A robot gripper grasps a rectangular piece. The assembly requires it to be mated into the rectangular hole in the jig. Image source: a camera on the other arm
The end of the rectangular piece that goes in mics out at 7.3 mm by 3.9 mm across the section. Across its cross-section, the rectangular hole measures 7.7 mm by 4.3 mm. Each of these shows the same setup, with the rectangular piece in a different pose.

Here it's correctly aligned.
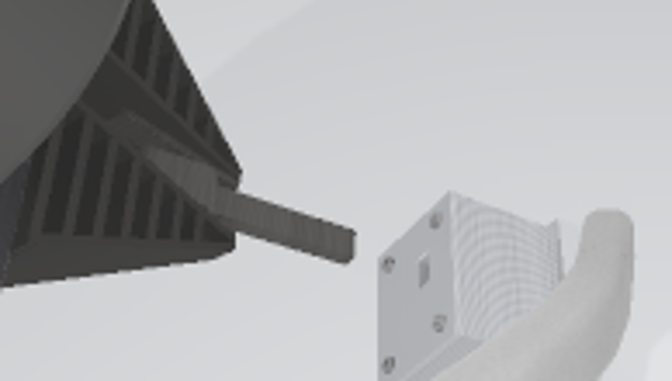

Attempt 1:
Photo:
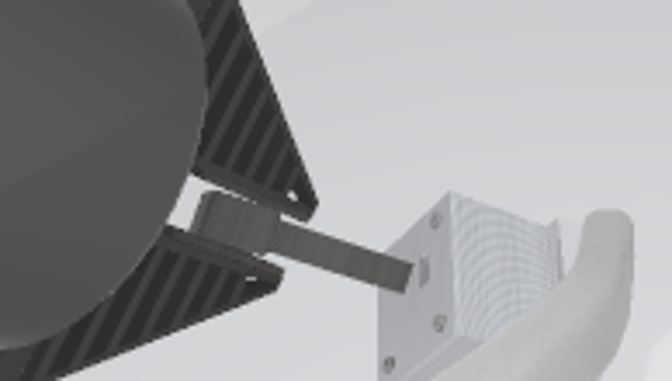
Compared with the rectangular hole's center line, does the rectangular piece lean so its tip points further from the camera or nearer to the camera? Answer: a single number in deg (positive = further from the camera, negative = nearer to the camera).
-4.7
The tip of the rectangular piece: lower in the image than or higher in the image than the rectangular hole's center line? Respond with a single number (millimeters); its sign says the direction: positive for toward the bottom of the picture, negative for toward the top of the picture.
3.0
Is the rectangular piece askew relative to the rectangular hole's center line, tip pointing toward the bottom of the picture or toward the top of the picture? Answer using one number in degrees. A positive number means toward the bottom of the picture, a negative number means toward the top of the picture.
0.8
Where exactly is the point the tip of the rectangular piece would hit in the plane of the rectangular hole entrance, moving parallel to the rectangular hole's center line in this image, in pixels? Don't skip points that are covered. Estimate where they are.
[412, 280]

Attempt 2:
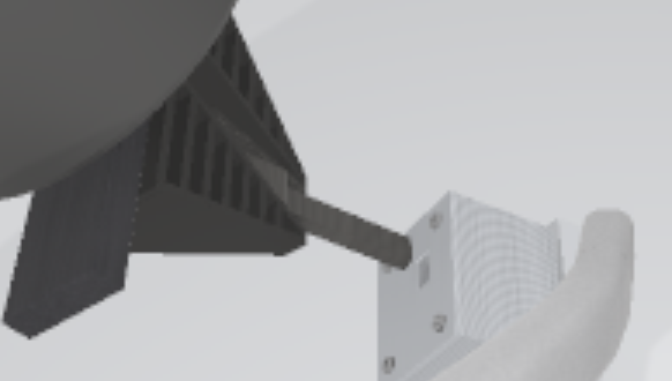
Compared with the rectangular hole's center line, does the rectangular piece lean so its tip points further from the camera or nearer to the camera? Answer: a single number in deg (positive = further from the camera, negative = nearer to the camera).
0.0
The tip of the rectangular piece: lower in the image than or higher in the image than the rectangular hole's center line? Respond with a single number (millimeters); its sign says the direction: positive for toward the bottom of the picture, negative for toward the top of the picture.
-2.5
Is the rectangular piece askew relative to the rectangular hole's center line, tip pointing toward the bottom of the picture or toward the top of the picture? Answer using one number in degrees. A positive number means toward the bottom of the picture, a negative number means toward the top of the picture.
3.7
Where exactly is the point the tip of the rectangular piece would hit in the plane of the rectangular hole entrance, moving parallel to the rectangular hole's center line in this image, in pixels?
[417, 257]

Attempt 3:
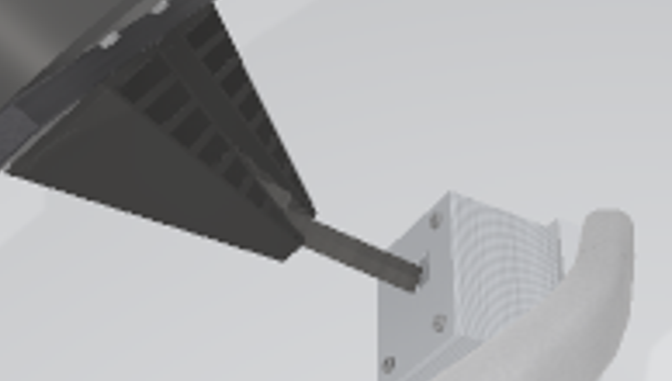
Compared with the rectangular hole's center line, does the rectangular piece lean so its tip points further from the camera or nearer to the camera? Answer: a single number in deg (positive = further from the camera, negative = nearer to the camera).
-20.4
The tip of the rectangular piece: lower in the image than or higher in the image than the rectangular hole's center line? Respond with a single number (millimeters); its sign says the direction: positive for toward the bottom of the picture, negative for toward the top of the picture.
2.5
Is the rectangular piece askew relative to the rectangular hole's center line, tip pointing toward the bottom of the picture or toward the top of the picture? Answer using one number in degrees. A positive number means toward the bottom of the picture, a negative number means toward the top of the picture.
6.3
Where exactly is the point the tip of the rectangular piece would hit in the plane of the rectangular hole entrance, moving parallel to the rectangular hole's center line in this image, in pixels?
[423, 282]

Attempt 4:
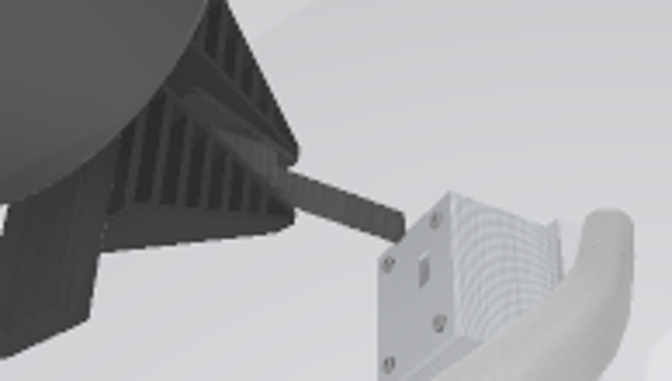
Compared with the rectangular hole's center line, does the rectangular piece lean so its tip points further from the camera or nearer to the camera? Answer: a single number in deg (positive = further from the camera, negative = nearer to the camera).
-2.6
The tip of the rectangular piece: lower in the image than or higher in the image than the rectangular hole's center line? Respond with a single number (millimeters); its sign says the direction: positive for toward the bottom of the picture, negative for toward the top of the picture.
-7.8
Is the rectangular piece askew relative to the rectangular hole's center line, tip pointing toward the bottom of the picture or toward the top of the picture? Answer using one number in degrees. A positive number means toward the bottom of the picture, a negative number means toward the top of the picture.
1.0
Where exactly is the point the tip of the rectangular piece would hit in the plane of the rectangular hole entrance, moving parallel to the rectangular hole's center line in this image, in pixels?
[421, 235]

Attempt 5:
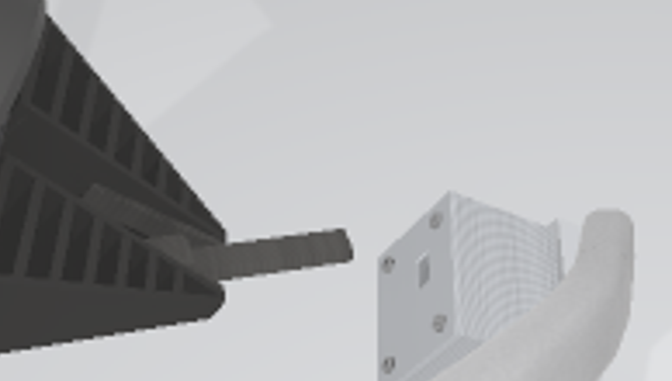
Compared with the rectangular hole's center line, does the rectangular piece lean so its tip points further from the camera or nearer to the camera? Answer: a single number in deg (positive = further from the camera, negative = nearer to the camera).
-8.4
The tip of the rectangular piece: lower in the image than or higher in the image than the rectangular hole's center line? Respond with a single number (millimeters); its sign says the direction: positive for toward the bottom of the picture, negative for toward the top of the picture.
-0.5
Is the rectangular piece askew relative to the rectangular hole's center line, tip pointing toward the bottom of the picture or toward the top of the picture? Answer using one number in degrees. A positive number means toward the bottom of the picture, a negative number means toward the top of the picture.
-25.9
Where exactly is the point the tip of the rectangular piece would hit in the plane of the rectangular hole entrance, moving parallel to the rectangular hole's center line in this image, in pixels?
[417, 266]
